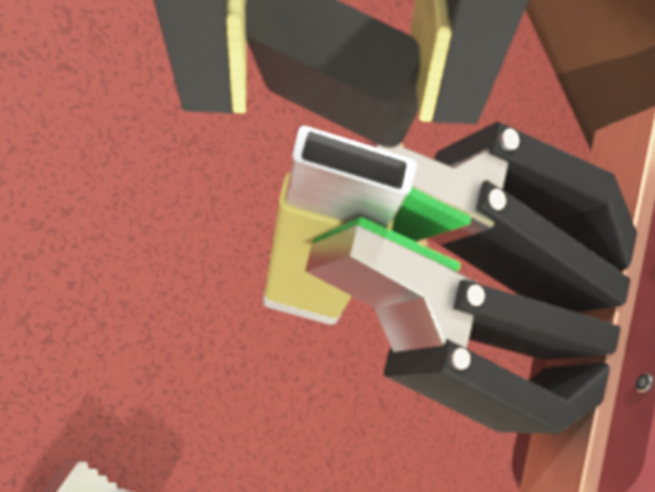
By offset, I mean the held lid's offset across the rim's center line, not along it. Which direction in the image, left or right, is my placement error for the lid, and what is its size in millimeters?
Left, 6.1 mm
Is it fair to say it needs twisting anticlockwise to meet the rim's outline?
Yes
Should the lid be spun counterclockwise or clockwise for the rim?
Counterclockwise
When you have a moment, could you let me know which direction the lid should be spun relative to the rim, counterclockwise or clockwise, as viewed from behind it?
Counterclockwise
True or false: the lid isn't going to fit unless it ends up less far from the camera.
True
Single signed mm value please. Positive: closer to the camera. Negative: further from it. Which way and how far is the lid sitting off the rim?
-3.4
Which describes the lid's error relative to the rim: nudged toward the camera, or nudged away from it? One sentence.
It's nudged away from the camera.
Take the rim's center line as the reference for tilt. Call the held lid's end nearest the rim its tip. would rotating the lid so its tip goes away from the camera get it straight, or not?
no
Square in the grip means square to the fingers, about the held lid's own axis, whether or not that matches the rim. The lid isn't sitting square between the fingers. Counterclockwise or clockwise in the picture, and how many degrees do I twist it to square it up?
Counterclockwise, 27°
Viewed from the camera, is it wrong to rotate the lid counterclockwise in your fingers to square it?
No
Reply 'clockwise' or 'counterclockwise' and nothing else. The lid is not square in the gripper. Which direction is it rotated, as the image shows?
clockwise
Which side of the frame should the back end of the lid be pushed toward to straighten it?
Right
